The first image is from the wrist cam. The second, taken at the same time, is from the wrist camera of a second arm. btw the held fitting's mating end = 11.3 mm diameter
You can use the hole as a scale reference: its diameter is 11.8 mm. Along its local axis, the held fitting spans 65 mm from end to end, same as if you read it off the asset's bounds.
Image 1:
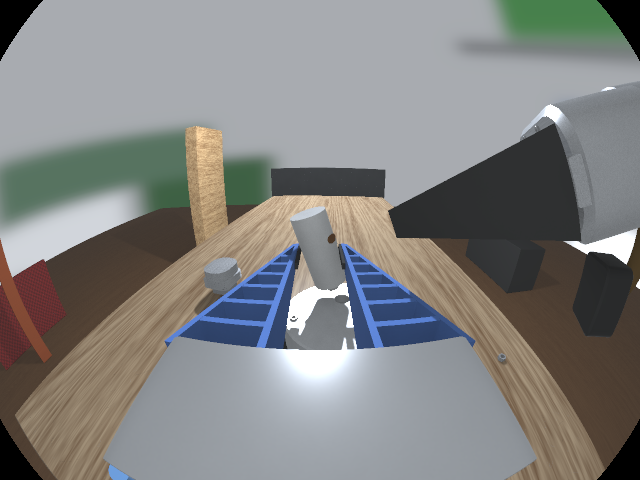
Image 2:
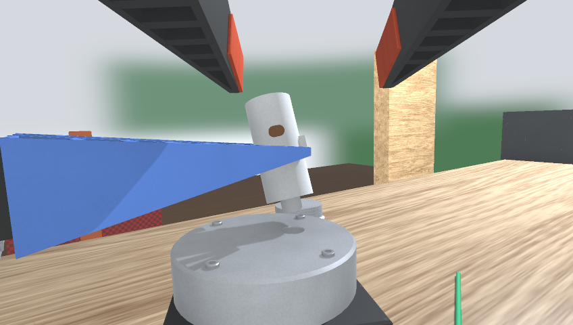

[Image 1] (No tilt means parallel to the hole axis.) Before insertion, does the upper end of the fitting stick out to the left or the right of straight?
left

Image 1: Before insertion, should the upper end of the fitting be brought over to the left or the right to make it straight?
right

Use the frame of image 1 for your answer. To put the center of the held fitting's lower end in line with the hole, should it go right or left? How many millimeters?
8 mm right

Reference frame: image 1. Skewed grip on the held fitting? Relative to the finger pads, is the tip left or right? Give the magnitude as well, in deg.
17.8° right

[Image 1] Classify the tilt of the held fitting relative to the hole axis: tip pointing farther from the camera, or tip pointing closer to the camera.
Farther

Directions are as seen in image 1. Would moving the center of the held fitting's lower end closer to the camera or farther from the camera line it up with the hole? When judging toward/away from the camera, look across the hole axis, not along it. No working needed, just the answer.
Closer

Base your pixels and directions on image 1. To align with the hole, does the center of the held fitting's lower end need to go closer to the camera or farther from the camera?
Closer
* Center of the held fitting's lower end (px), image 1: (333, 287)
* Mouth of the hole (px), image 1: (342, 298)
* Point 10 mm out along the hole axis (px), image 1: (342, 288)
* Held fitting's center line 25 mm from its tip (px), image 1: (324, 261)
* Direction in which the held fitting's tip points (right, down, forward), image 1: [0.31, 0.89, 0.34]
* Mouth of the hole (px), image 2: (292, 229)
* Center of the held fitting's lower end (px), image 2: (293, 211)
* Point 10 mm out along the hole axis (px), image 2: (292, 211)
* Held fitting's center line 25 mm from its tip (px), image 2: (282, 167)
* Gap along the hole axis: 7 mm
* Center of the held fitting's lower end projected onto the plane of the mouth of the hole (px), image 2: (293, 224)
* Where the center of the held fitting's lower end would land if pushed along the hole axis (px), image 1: (332, 294)
